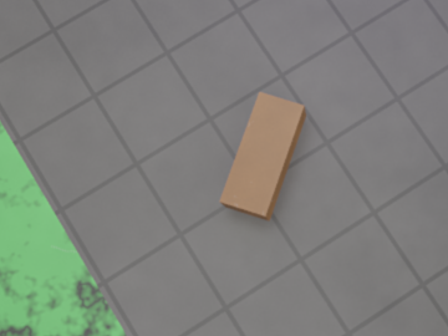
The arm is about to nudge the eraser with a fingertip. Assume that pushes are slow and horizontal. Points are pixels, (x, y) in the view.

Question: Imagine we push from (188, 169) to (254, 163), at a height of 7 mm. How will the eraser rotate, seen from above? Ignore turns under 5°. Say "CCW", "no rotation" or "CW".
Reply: CCW
